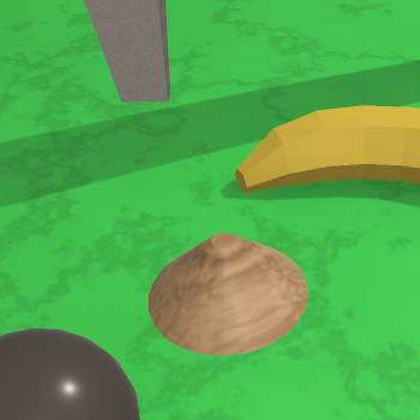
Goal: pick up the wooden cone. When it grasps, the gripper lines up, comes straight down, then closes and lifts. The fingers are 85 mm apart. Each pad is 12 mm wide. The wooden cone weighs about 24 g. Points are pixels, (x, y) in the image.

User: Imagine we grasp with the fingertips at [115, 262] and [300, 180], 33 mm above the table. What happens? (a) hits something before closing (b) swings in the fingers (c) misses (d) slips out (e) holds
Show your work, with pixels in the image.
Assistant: Way in: clear.
Between the pads: nothing. They close 4 mm short of it.
Answer: c
